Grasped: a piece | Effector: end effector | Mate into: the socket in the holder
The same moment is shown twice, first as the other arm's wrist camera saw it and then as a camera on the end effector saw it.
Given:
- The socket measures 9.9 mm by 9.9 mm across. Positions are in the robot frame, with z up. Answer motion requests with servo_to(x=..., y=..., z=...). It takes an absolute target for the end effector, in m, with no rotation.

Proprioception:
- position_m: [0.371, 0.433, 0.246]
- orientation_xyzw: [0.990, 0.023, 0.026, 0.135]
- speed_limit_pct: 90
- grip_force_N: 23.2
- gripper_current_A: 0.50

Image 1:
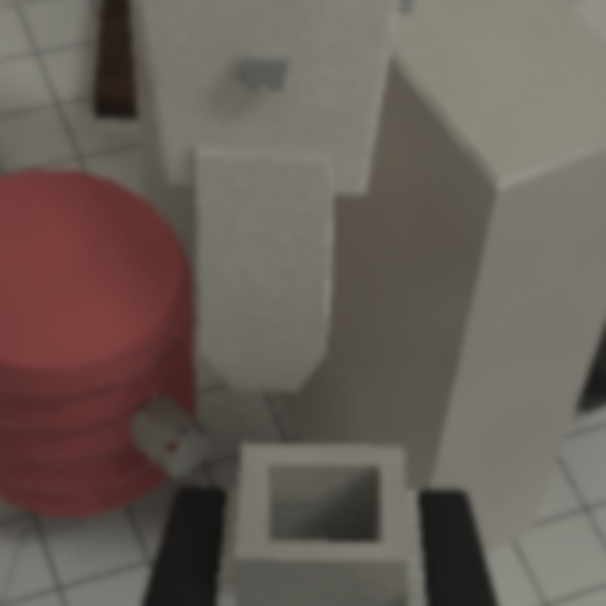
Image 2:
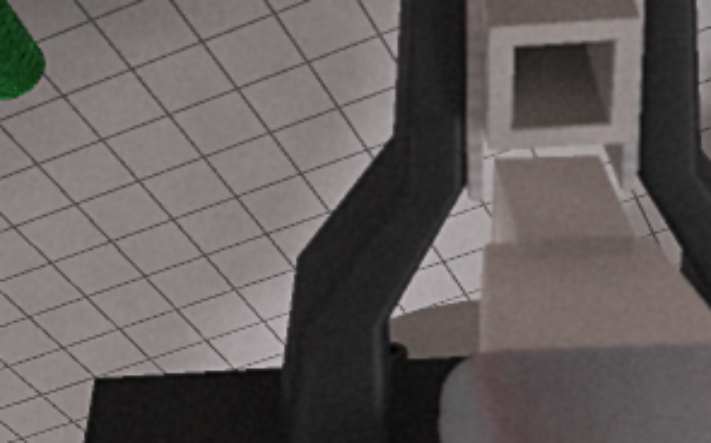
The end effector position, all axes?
[0.371, 0.433, 0.246]
